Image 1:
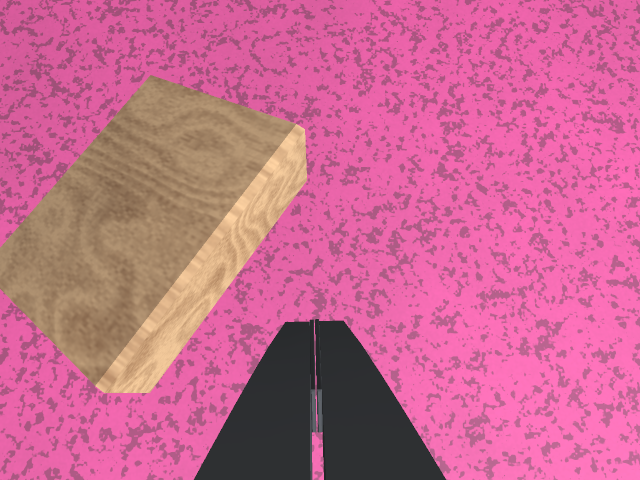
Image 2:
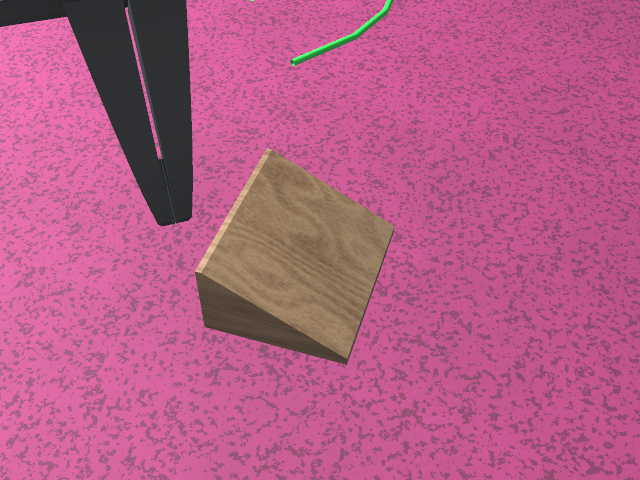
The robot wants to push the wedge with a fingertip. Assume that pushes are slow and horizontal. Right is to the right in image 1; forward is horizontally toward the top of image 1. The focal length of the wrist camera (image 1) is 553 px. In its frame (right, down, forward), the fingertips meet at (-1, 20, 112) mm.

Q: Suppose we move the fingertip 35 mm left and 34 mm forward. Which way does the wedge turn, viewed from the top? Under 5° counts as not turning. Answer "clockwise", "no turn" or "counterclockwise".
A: counterclockwise
